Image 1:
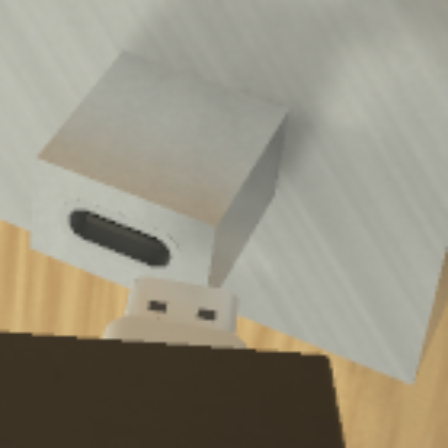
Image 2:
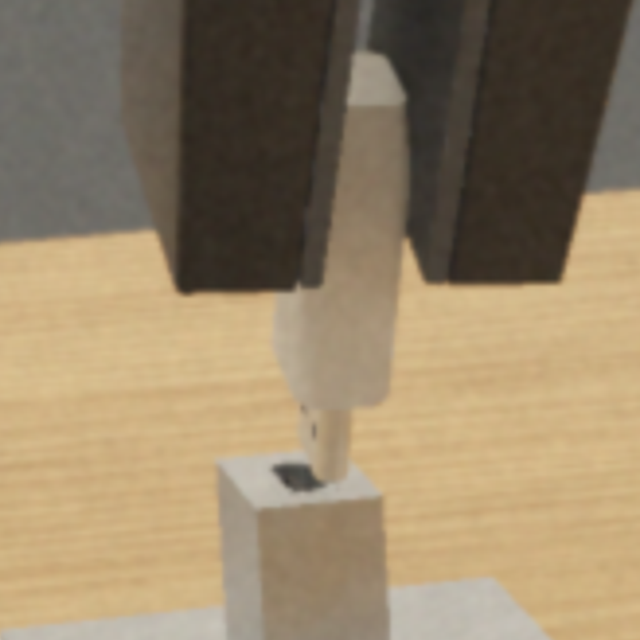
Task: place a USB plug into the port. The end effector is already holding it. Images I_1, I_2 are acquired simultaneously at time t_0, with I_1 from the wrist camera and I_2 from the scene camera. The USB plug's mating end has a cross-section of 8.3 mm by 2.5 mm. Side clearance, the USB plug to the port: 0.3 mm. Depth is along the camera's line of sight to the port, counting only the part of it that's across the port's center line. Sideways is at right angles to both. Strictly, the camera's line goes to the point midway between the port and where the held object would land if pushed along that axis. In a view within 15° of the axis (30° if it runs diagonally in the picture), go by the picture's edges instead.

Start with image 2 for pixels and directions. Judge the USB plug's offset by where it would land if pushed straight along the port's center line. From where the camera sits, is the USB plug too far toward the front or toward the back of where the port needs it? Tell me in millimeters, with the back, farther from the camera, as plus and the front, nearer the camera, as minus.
-6.8 mm
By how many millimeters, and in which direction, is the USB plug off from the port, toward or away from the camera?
6.8 mm toward the camera
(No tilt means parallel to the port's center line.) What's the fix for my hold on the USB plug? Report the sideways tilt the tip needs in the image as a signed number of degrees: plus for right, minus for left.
7°
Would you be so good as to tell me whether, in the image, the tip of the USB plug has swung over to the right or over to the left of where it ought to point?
It has swung 7° over to the left.
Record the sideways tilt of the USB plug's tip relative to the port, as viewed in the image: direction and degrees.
Left, 7°
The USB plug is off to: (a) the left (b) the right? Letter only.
b
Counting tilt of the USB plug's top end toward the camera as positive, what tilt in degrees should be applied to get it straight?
-16°
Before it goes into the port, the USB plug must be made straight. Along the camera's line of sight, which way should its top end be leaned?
Away from the camera
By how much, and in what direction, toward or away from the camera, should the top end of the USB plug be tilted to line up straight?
16° away from the camera
